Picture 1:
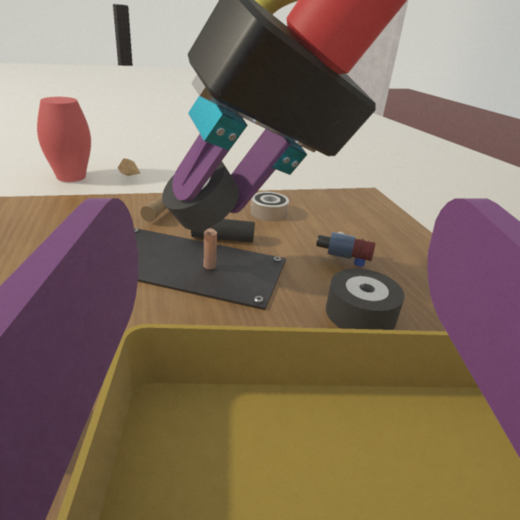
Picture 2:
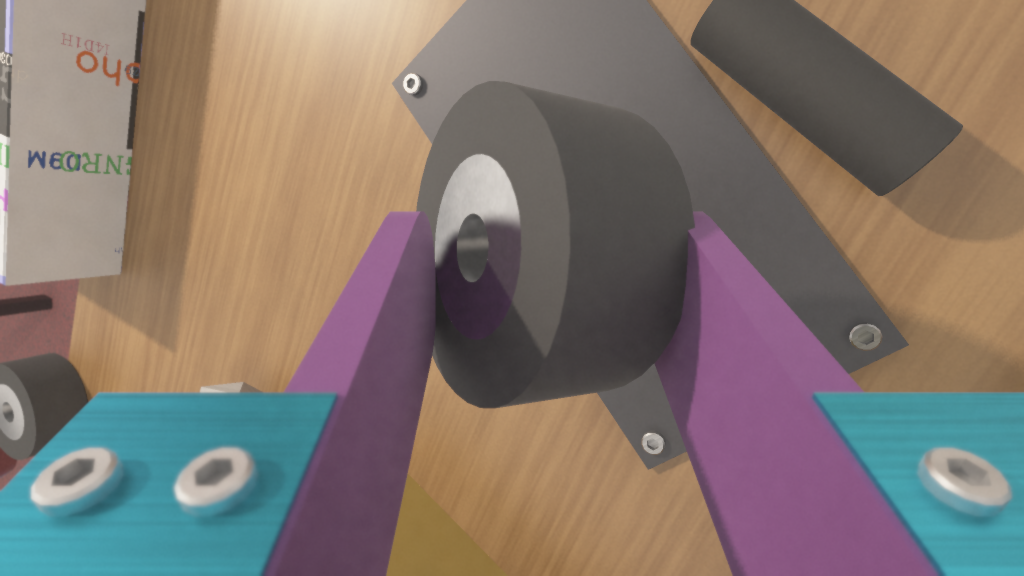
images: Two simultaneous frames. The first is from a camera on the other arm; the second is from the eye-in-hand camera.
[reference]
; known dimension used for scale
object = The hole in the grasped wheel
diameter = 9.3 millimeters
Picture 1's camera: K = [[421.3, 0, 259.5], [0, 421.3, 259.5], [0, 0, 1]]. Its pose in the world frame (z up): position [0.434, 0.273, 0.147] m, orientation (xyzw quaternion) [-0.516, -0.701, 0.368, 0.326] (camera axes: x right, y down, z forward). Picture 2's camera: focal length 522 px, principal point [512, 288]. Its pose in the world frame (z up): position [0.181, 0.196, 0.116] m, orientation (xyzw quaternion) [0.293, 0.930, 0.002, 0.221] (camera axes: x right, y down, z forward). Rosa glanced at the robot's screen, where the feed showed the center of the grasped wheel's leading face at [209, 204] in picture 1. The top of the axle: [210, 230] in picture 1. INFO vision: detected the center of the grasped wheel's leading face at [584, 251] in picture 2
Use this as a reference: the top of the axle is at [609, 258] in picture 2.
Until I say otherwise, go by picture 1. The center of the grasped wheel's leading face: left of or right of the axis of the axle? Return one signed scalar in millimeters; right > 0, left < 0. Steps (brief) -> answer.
Leading end at [209, 204], axle at [210, 230]
Gap along the axis ≈ 17.1 mm
Pushed straight on, it lands at [208, 228]
Its miss has a component of 1.7 px left
Scale that way ≈ 1.55 px/mm
Offset = 1.7 / 1.55 = 1.1 mm
Answer: -1.1
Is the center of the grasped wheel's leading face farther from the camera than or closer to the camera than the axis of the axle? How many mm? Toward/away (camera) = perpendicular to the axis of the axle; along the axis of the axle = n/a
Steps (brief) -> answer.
Picture 1: leading end at [209, 204], axle at [210, 230]
Picture 2: leading end at [584, 251], axle at [609, 258]
Let g be the gap along the axis, d the offset away from picture 1's camera, and s the offset to the right in picture 1
s ≈ -1.1 mm
In picture 1 it looks 16.2 mm out along the axis: 0.89 g + 0.46 d = 16.2
In picture 2 it looks 3.2 mm out along the axis: 0.25 g - 0.78 d - 0.57 s = 3.2
Solving: g = 17.1 mm, d = 2.2 mm
Answer: 2.2 mm farther
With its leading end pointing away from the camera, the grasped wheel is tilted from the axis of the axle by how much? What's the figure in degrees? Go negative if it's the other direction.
17
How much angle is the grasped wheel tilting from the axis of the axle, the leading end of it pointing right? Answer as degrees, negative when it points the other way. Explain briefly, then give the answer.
Leading end at [209, 204]
10 mm back along its center line: [201, 193]
If it were straight, that would be at [209, 189]
The difference has a component of 8.3 px left
At about 1.64 px/mm, that's 8.3 / 1.64 = 5.1 mm
Its tail end leans asin(5.1 / 10) = 31° that way, so its leading end points right
Answer: 31
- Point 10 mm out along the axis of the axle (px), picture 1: [210, 216]
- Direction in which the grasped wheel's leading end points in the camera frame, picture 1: [0.41, 0.58, 0.70]
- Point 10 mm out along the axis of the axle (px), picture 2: [594, 263]
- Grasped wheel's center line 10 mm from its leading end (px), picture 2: [532, 249]
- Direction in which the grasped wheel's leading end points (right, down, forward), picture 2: [0.85, -0.01, 0.53]
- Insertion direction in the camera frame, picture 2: [0.41, -0.13, 0.90]
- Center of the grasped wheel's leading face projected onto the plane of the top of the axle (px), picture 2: [610, 245]
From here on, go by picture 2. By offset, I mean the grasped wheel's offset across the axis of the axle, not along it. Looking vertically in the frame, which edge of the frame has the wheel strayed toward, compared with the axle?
The top edge
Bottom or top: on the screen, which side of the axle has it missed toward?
top
